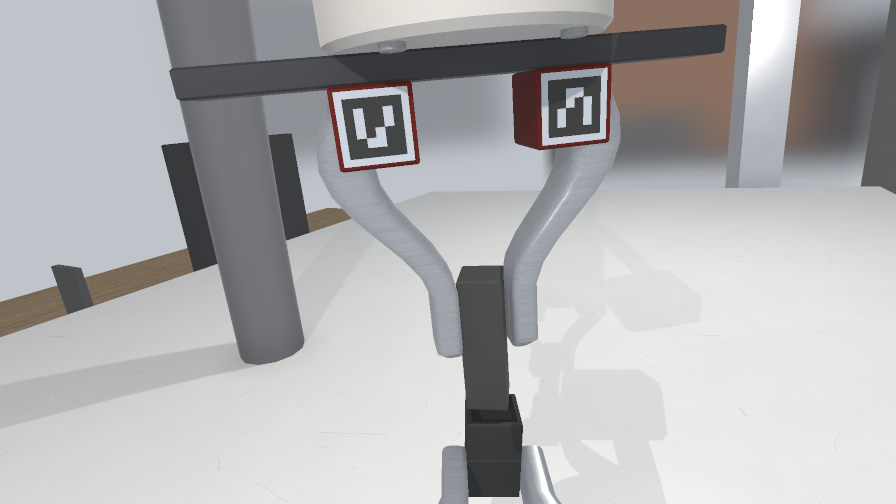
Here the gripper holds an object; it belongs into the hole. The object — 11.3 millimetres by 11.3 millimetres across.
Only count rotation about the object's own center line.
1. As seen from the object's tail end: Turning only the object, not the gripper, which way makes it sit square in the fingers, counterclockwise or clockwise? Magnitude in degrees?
19 degrees counterclockwise
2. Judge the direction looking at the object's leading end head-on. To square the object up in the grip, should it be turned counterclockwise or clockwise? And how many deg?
19 degrees clockwise
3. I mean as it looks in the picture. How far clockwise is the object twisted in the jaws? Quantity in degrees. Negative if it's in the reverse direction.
19
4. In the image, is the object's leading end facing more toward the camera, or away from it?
Away
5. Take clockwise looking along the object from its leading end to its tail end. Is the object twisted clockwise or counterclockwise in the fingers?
Counterclockwise
